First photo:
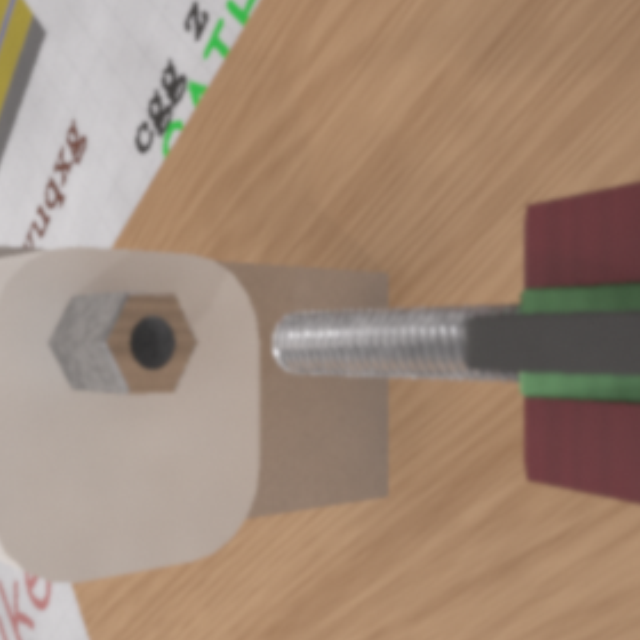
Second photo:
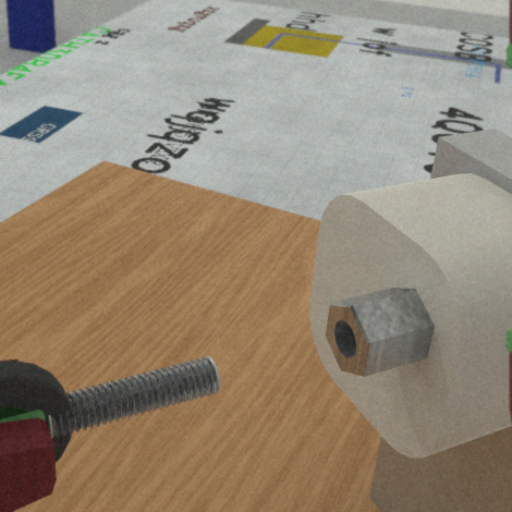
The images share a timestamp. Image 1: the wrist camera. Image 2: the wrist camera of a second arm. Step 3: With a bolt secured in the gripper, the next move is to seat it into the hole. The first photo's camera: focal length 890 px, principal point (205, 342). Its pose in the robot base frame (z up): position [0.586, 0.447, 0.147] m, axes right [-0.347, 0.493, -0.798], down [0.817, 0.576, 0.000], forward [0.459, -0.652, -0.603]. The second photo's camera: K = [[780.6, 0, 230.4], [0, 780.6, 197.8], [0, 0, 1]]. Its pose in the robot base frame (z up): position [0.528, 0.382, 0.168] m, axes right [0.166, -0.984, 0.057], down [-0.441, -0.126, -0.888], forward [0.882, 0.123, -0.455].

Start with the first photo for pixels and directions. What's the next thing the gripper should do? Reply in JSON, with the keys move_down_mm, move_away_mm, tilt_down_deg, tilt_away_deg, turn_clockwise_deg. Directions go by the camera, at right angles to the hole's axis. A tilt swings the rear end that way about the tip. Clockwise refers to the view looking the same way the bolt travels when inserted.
{"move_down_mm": 0.0, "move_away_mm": 0.0, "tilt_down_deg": 0, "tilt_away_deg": 0, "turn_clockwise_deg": 0}
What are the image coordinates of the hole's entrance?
(153, 342)
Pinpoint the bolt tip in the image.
(294, 342)
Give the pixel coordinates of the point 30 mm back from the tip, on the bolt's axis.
(595, 342)
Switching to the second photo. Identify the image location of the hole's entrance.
(345, 339)
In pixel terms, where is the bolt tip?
(212, 374)
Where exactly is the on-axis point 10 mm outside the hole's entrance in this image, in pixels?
(292, 353)
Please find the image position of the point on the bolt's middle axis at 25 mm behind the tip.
(50, 417)
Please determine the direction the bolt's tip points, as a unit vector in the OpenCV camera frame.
[0.90, -0.15, 0.41]
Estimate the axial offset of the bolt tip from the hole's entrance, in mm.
24.1 mm
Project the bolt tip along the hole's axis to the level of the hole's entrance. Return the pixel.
(345, 339)
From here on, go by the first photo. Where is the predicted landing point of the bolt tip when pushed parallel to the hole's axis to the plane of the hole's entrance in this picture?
(152, 342)
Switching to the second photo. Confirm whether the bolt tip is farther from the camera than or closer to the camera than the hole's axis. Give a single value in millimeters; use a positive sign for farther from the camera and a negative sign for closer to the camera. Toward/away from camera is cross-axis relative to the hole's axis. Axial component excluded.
0.0
